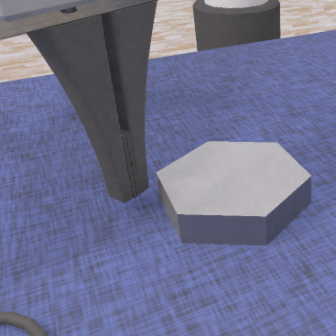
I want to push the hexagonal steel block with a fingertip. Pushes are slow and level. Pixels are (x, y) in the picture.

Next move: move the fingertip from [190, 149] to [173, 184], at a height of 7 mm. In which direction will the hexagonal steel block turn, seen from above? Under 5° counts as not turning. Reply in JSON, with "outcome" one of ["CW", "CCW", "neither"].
{"outcome": "CCW"}
